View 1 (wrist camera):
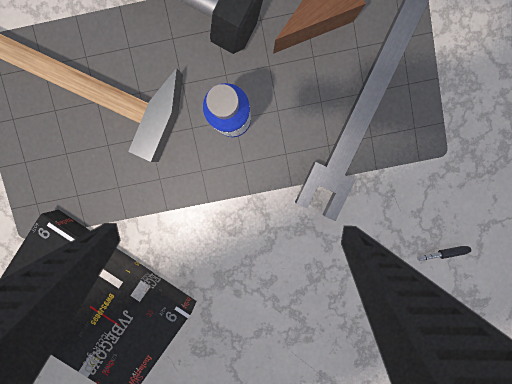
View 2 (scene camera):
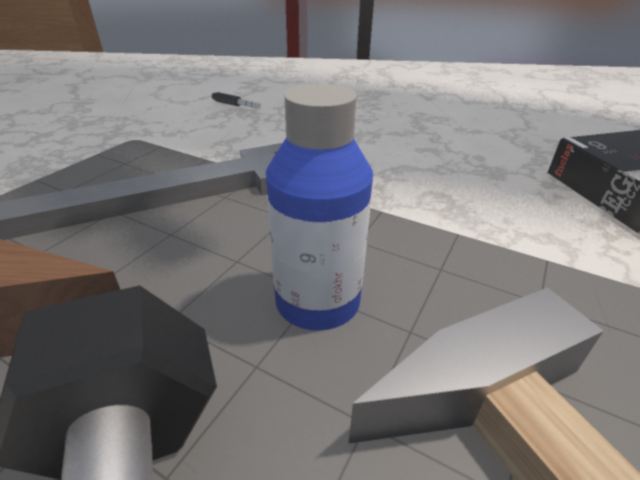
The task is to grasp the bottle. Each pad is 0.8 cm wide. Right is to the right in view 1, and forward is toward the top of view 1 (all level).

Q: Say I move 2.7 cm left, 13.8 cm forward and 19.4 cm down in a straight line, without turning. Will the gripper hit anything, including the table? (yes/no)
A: no
